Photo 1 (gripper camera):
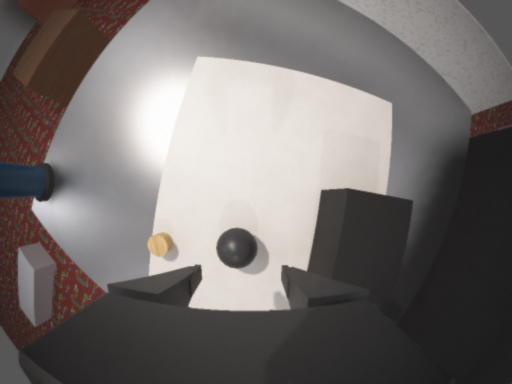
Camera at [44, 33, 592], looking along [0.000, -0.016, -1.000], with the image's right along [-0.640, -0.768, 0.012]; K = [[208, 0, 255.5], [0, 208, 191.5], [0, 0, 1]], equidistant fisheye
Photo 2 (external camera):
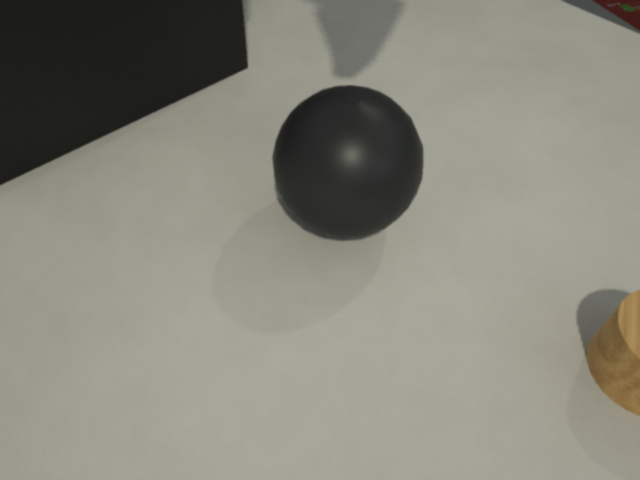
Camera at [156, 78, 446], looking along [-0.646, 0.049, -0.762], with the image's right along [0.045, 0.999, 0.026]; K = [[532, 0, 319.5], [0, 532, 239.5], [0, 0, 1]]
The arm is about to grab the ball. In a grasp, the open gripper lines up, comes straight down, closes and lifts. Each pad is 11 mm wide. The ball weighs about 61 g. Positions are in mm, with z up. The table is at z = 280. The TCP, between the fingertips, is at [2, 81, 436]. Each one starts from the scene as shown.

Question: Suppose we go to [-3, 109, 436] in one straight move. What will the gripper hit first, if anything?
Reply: Nothing

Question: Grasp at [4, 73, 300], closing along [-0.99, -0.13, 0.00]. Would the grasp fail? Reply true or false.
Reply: true

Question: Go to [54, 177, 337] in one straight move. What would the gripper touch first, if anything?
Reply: Nothing

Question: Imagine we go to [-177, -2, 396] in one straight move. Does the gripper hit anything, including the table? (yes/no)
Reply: no
